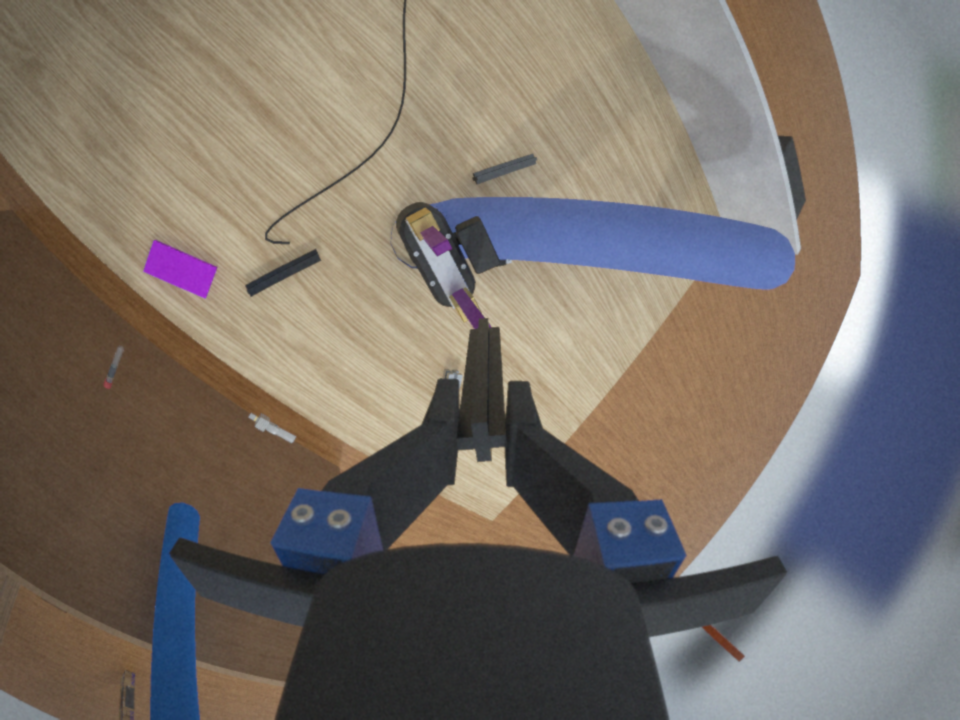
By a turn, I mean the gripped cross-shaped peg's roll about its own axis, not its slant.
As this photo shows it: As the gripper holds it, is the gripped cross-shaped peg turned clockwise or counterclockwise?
Counterclockwise
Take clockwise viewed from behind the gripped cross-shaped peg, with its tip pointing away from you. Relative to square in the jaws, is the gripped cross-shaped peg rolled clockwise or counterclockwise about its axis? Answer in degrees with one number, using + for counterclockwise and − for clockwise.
8
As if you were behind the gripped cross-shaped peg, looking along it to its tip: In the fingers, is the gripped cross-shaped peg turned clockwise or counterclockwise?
Counterclockwise
